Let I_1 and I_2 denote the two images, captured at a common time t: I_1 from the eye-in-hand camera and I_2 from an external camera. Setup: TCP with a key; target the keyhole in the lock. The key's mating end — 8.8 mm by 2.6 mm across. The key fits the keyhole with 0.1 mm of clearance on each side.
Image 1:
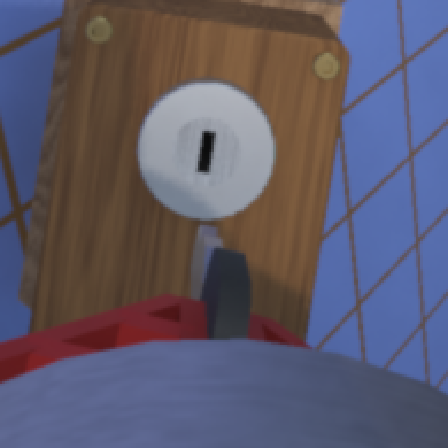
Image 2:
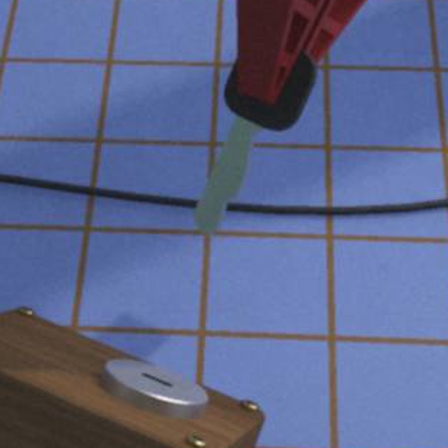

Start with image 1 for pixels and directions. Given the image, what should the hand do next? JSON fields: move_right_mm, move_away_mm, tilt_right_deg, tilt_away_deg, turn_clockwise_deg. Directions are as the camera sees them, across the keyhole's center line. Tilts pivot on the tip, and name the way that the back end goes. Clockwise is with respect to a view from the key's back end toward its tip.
{"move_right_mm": 0.1, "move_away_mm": -0.6, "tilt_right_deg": -2, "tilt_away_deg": 6, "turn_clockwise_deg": -5}
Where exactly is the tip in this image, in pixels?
(204, 238)
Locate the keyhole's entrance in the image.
(206, 152)
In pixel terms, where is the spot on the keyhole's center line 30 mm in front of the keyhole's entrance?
(205, 206)
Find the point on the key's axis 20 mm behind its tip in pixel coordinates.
(207, 285)
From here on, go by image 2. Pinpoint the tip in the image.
(204, 232)
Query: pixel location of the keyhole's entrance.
(157, 380)
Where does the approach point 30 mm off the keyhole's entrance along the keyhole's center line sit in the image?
(191, 277)
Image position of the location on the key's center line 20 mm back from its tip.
(235, 161)
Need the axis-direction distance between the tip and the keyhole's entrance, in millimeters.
42.3
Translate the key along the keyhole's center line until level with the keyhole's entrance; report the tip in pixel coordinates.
(155, 379)
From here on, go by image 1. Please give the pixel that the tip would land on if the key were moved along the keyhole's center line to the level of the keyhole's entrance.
(205, 154)
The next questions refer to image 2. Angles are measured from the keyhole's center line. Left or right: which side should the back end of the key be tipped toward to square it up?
Left
